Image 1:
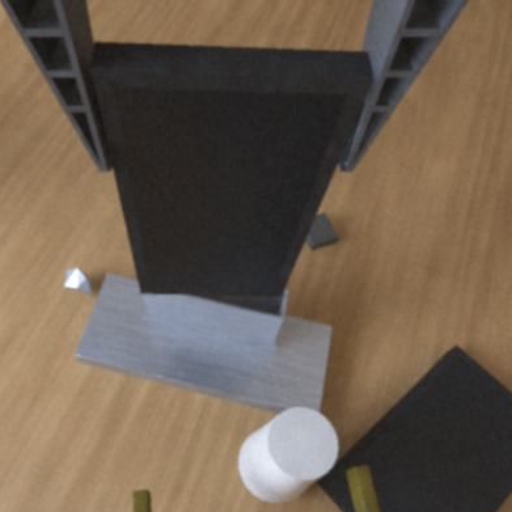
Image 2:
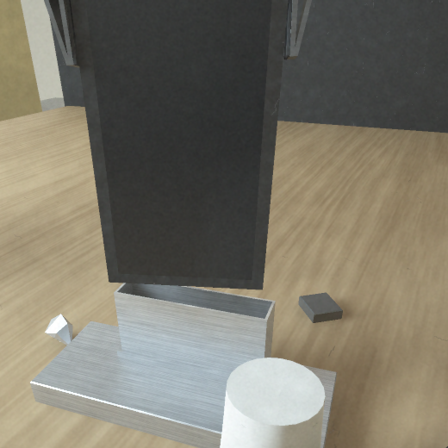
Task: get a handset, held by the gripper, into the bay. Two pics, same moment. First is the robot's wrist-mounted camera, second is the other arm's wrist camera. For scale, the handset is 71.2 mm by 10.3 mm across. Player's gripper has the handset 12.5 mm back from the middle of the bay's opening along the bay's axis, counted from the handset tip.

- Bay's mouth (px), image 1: (214, 287)
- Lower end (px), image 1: (211, 286)
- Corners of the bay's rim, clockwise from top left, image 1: (151, 260), (286, 291), (281, 316), (142, 283)
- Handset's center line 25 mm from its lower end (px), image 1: (214, 260)
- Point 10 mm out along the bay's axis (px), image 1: (215, 278)
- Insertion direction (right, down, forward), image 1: [-0.02, 0.43, 0.90]
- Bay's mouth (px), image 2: (192, 296)
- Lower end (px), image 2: (186, 280)
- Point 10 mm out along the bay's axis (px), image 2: (192, 278)
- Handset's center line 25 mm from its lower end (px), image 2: (184, 231)
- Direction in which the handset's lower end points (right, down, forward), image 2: [0.01, 0.83, 0.56]
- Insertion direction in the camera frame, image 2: [0.02, 0.84, 0.55]
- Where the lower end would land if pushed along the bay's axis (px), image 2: (187, 303)
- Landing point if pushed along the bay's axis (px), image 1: (211, 297)
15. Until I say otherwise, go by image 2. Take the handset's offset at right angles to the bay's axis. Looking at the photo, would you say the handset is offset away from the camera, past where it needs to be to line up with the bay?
No
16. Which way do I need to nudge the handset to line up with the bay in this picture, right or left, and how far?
Right, 2.9 mm
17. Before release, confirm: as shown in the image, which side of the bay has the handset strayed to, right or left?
Left
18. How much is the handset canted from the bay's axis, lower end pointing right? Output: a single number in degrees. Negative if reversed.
-1
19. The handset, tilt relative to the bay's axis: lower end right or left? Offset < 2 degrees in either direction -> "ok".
ok
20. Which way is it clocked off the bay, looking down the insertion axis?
Counterclockwise
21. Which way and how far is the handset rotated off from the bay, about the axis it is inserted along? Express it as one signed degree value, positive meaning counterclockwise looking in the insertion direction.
+14°
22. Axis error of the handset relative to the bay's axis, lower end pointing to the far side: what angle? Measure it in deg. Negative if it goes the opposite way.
+1
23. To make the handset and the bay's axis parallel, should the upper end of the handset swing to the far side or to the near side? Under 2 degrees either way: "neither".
neither
